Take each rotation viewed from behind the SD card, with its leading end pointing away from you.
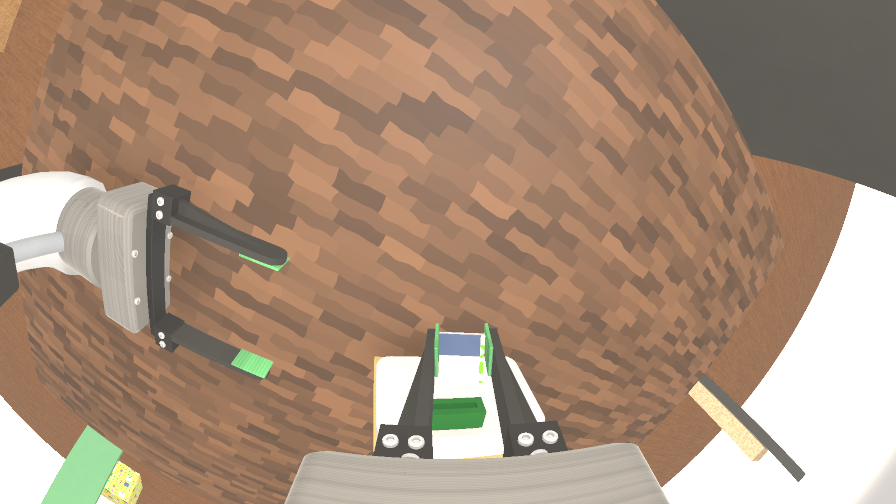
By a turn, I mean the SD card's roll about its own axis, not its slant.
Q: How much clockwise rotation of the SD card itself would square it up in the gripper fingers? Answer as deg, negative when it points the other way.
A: -5
